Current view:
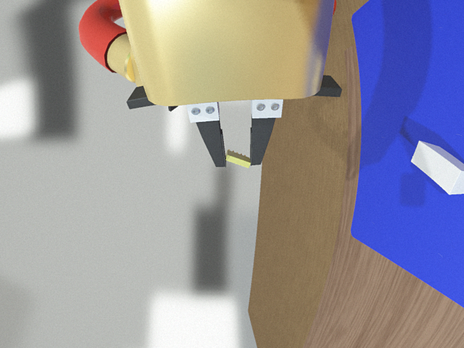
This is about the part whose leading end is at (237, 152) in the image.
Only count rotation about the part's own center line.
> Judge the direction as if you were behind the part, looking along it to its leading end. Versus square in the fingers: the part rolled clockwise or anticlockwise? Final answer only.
clockwise
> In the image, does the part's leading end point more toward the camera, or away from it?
away
